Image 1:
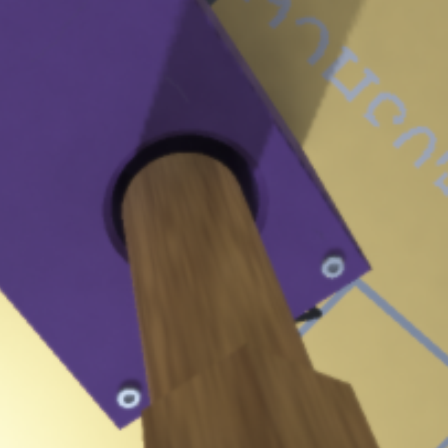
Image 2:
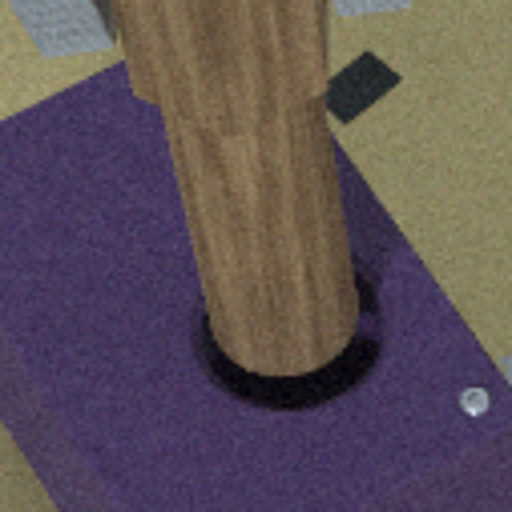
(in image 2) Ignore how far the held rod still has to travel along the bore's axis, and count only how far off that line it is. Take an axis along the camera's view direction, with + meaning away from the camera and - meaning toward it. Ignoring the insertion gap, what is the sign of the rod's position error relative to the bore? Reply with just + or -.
+
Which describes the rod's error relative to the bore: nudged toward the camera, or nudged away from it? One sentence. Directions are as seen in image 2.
It's nudged away from the camera.
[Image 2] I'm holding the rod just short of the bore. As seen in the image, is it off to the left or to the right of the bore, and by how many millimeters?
To the left, 1 mm
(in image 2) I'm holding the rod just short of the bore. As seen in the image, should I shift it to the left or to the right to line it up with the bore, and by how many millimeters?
To the right, 1 mm
